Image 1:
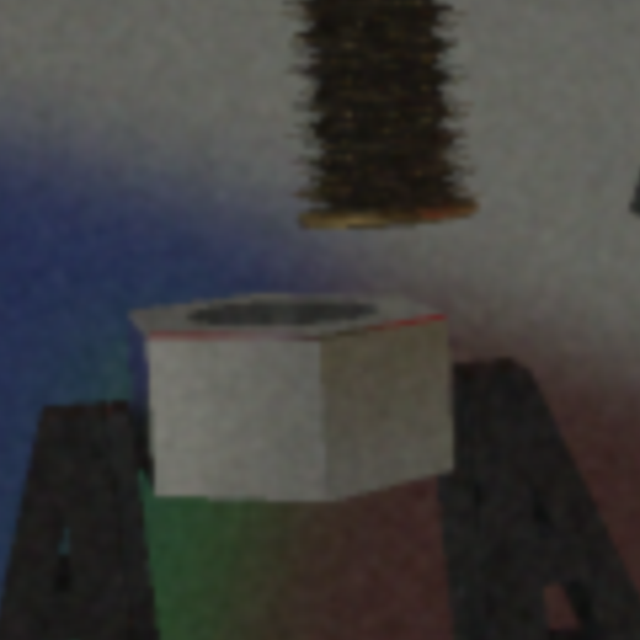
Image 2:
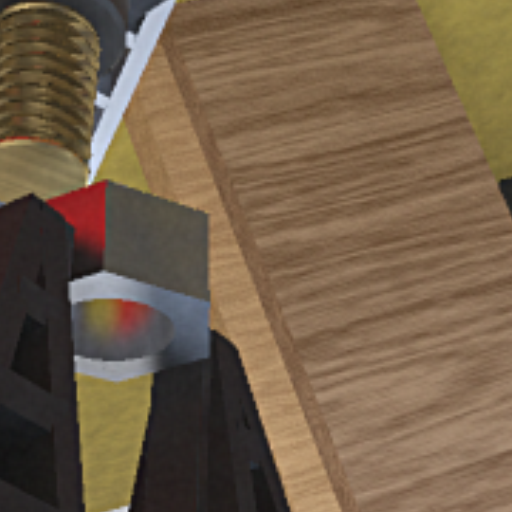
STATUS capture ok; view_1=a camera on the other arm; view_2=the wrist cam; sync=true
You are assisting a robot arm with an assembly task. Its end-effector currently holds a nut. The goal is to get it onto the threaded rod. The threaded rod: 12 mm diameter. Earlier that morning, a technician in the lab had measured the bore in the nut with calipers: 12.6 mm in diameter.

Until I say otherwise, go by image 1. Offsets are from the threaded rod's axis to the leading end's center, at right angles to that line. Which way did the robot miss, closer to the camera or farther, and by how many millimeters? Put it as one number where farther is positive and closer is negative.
+4.7 mm
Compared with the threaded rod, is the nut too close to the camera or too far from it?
Too far
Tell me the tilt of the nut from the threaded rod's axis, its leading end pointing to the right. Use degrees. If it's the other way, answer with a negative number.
+2
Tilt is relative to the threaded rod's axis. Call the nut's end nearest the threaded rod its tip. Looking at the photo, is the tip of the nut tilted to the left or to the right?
To the right.
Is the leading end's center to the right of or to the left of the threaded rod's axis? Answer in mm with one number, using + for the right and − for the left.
-7.2
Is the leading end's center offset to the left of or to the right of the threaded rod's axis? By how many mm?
Left, 7.2 mm
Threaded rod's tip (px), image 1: (388, 220)
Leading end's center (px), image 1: (282, 312)
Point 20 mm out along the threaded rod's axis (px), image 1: (414, 530)
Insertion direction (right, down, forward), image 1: [-0.08, -1.00, 0.04]
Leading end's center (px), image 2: (112, 241)
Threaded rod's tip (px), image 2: (31, 178)
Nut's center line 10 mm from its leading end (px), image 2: (110, 329)
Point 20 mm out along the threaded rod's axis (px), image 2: (14, 351)
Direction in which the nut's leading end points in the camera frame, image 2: [-0.02, -0.92, 0.40]
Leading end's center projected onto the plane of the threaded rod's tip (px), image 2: (115, 193)
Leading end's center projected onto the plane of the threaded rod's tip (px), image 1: (275, 223)
